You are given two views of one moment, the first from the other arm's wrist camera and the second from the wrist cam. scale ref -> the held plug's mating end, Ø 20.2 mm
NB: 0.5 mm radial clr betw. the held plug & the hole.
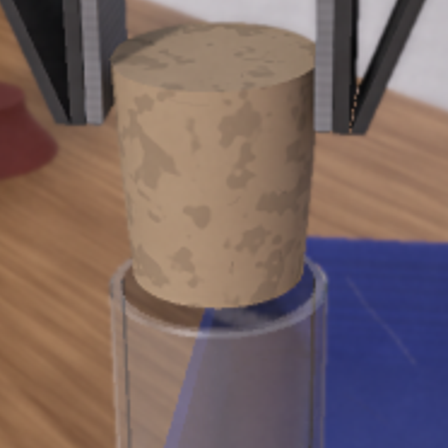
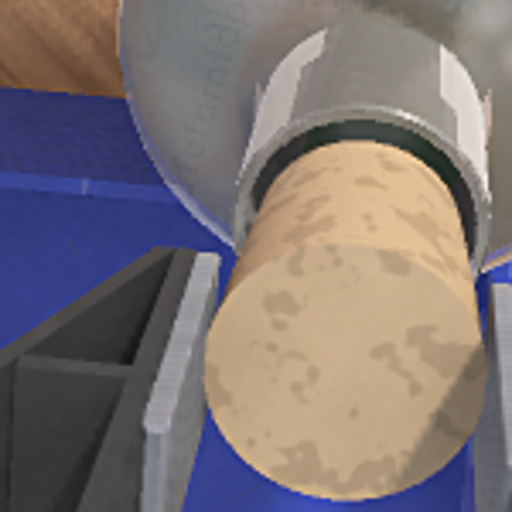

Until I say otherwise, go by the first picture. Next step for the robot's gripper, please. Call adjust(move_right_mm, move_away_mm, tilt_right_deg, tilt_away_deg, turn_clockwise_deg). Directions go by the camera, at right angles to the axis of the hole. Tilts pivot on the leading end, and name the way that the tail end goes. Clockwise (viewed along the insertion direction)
adjust(-0.1, -0.1, 0, 0, 0)
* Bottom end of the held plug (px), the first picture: (218, 267)
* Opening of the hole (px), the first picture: (217, 281)
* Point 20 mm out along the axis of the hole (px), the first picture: (215, 108)
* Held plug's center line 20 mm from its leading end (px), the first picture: (215, 93)
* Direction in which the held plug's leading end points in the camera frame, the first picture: [0.05, 0.89, 0.45]
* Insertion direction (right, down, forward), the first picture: [0.05, 0.90, 0.44]
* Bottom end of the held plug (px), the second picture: (359, 237)
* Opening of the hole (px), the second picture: (360, 228)
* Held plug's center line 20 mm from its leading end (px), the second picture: (347, 347)
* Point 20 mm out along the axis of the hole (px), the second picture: (349, 336)
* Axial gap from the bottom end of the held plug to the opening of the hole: 2 mm
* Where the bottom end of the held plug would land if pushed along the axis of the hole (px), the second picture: (359, 229)
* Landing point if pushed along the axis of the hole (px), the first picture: (218, 280)
